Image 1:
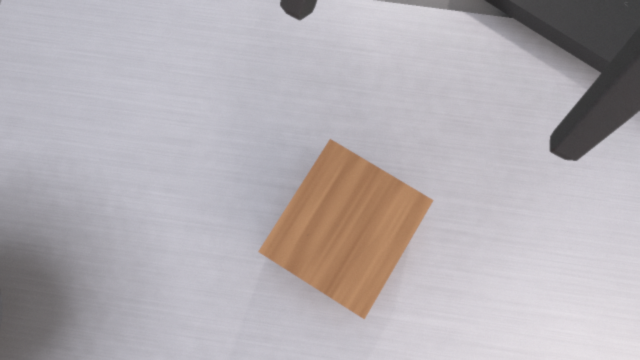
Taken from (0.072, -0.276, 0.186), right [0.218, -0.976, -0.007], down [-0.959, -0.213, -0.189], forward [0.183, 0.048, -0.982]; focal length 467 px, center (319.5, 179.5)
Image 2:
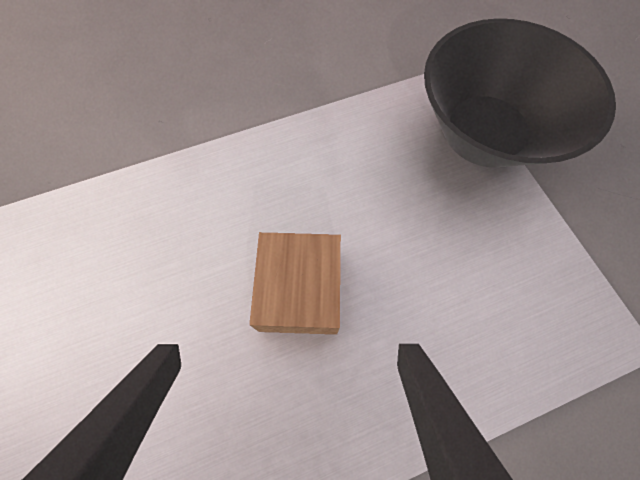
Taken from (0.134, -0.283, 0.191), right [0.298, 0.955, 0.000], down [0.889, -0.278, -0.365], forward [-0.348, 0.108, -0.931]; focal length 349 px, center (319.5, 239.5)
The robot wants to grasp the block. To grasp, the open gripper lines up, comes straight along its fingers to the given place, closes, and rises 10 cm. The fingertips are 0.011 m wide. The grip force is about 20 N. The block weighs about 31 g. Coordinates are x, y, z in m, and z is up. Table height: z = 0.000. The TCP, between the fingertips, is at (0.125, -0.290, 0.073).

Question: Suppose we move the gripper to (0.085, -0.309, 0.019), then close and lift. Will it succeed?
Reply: No

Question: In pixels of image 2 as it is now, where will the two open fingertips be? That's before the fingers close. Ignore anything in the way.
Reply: (170, 292) and (310, 291)

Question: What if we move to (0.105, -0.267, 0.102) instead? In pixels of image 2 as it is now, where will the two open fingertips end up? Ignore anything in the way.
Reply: (214, 248) and (473, 247)

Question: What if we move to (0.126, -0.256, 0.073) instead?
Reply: (284, 325) and (495, 324)

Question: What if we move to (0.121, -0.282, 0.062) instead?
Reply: (214, 336) and (409, 336)

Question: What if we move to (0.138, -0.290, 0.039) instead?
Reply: (216, 390) and (392, 390)

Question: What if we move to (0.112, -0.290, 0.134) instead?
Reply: (36, 260) and (443, 259)

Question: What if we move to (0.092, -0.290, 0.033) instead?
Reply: (201, 288) and (352, 287)
